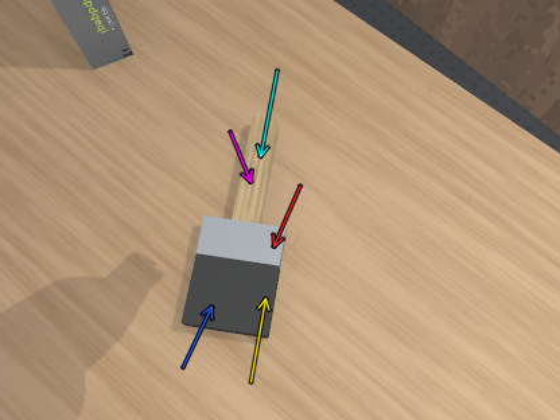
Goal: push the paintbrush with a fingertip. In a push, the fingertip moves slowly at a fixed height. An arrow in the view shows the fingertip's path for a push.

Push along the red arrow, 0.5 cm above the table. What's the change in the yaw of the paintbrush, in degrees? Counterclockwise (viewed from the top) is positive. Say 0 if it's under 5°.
-15
